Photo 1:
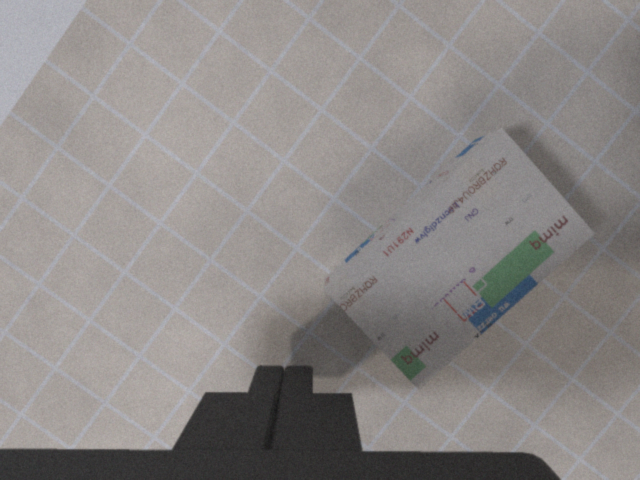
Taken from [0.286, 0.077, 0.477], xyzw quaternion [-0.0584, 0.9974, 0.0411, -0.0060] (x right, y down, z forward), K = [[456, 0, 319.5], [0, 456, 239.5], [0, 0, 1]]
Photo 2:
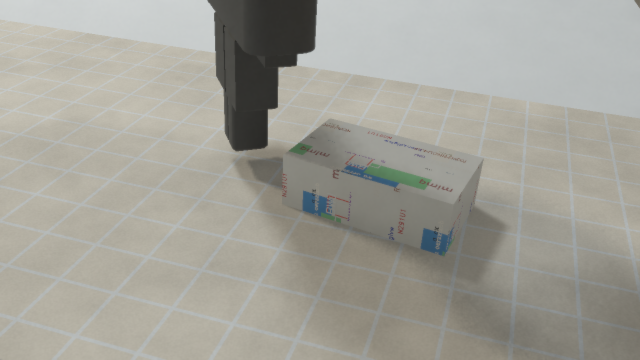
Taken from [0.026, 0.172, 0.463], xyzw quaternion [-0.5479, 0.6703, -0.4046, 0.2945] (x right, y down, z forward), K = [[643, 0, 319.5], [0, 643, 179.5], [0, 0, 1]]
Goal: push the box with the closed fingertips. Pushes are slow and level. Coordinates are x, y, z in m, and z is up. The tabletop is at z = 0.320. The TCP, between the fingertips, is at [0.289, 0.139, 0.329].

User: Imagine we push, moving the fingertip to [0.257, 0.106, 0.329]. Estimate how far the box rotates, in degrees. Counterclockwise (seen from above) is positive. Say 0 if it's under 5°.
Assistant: 0
